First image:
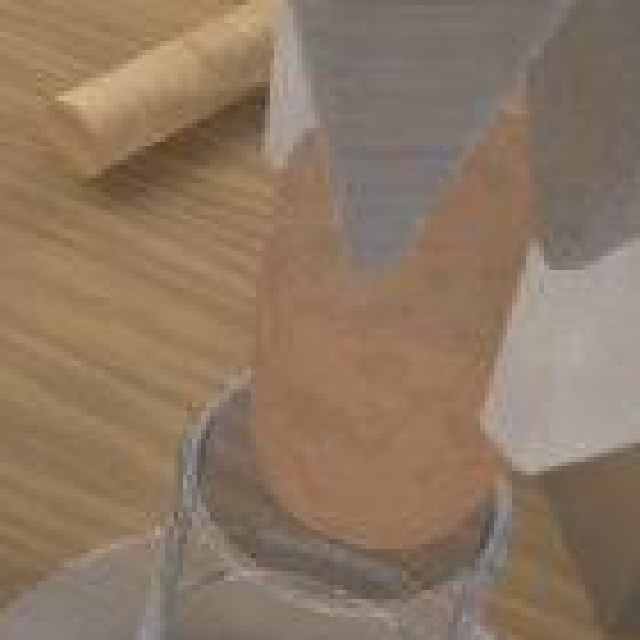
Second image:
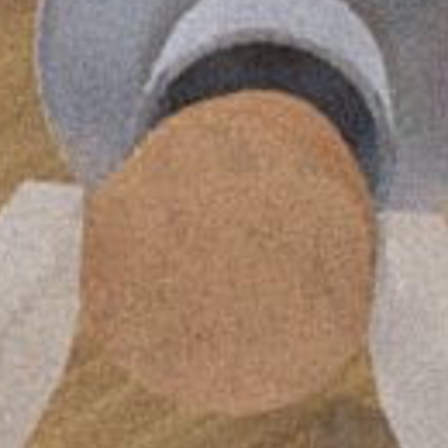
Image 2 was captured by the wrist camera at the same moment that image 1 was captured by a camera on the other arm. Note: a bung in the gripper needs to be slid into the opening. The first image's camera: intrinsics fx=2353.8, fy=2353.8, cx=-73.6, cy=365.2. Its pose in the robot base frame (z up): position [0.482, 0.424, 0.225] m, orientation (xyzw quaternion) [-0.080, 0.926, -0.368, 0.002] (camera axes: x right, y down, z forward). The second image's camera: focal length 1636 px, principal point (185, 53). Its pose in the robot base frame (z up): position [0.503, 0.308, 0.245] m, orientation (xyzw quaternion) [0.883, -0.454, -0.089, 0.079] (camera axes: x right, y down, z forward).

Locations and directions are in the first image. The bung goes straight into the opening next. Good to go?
Not yet. Swing the bung's tail end 3° to the left and 3° away from the viewer, pivoting on its leading end. Move the bung 1 mm to the left and 1 mm toward the viewer. Then slide it straight in.
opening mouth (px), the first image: (345, 479)
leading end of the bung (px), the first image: (367, 453)
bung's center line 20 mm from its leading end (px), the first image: (422, 305)
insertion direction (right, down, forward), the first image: [-0.05, 0.68, 0.73]
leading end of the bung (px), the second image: (261, 179)
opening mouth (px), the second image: (261, 158)
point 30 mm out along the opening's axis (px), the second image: (248, 248)
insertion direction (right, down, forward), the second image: [0.09, -0.22, 0.97]
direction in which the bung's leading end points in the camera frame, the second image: [0.16, -0.21, 0.96]
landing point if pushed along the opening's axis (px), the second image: (262, 172)
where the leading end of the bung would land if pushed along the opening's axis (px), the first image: (361, 472)
